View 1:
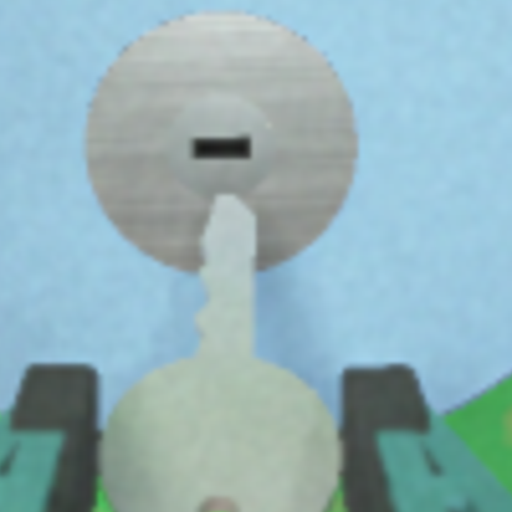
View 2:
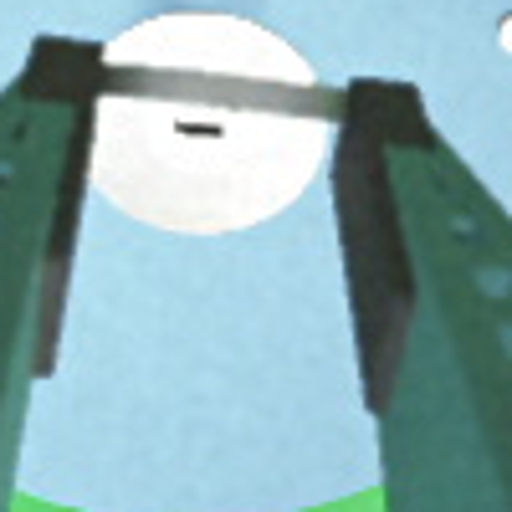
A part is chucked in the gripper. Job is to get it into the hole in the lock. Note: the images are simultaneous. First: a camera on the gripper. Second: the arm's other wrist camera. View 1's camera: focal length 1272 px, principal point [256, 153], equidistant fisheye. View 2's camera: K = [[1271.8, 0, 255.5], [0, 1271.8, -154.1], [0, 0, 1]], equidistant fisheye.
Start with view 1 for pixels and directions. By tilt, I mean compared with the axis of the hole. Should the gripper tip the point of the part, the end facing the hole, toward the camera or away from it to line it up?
Away from it
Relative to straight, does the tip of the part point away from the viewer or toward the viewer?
toward
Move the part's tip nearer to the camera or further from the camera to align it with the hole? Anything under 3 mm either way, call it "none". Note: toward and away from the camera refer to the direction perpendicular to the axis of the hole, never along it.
nearer
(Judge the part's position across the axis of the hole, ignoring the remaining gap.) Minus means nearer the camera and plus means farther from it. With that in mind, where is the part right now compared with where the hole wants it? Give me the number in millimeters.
+5.2 mm
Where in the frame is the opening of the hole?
[221, 148]
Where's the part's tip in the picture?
[225, 201]
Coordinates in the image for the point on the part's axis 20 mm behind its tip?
[222, 344]
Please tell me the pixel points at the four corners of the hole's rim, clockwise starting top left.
[191, 138], [250, 136], [251, 157], [192, 159]
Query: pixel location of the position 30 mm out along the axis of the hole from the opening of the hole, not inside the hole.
[217, 229]
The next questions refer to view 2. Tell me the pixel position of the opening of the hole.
[198, 129]
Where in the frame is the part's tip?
[198, 105]
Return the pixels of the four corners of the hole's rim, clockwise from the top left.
[171, 118], [226, 122], [224, 140], [170, 135]
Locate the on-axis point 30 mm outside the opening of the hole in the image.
[195, 270]
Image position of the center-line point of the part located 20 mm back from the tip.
[212, 100]
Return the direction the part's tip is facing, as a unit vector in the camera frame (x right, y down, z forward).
[-0.12, 0.23, 0.97]
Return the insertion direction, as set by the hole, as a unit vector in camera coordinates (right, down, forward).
[-0.03, -0.29, 0.96]
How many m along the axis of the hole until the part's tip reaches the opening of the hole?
0.0035 m
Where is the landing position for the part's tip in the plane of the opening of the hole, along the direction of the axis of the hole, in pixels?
[199, 91]
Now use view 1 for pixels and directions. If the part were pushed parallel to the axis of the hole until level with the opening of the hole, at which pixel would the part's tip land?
[226, 192]
